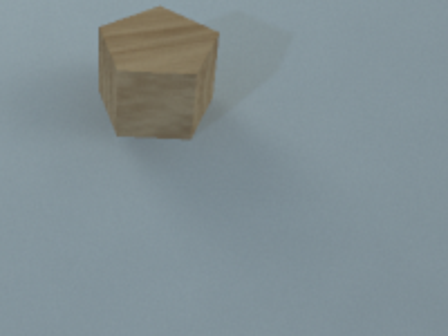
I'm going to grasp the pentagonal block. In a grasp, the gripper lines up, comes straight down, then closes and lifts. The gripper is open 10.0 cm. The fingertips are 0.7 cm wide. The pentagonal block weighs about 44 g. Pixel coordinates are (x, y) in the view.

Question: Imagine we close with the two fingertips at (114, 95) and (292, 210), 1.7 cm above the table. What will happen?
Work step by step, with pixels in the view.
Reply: Way in: a finger hits the pentagonal block at (121, 55).
Answer: A finger hits the pentagonal block on the way in.
